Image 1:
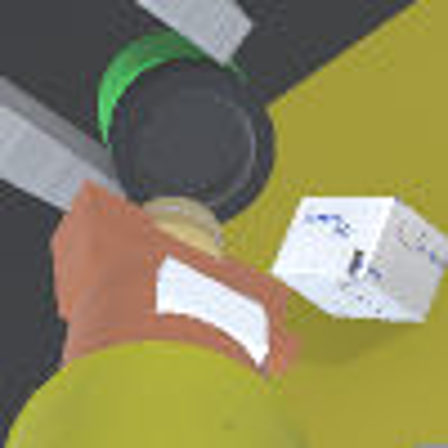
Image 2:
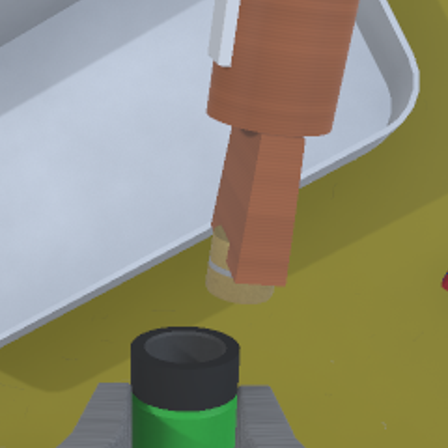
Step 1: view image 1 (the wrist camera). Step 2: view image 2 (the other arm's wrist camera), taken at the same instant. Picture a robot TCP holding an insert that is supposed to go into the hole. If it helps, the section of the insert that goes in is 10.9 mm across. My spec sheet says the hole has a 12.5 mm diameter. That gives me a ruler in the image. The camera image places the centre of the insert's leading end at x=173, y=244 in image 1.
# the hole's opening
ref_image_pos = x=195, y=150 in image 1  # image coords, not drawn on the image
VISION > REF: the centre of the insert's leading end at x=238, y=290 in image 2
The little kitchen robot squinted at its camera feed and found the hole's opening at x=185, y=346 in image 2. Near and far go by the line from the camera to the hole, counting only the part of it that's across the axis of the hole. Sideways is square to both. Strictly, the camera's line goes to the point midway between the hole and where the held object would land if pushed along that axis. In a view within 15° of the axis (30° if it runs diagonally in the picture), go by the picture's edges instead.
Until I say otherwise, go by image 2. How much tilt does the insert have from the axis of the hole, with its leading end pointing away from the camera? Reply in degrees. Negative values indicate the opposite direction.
5

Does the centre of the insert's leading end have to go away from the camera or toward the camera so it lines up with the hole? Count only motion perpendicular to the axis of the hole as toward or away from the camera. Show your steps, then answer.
Image 2: leading end at x=238, y=290, hole at x=185, y=346
Image 1: leading end at x=173, y=244, hole at x=195, y=150
Let g be the gap along the axis, d the offset away from image 2's camera, and s the offset to the right in image 2
s ≈ 8.3 mm
In image 2 it looks 9.2 mm out along the axis: 0.92 g + 0.39 d - 0.01 s = 9.2
In image 1 it looks 7.7 mm out along the axis: 0.26 g + 0.88 d + 0.4 s = 7.7
Solving: g = 9.1 mm, d = 2.3 mm
=> toward

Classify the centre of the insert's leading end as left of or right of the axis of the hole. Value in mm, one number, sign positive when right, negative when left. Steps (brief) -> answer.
Leading end at x=238, y=290, hole at x=185, y=346
Gap along the axis ≈ 9.2 mm
Pushed straight in, it lands at x=235, y=342
Its miss has a component of 50.5 px right
Scale that way ≈ 6.09 px/mm
Offset = 50.5 / 6.09 = 8.3 mm
=> 8.3

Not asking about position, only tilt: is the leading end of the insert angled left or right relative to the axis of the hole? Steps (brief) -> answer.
Leading end at x=238, y=290
30 mm back along its center line: x=272, y=98
If it were straight, that would be at x=248, y=94
The difference has a component of 23.0 px right
At about 7.0 px/mm, that's 23.0 / 7.0 = 3.3 mm
Its back end leans asin(3.3 / 30) = 6° that way, so its leading end points left
=> left
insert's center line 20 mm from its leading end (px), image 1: x=168, y=311
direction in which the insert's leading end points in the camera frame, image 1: [0.02, -0.38, 0.93]
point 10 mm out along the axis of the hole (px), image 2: x=186, y=288
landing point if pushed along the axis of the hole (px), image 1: x=163, y=220
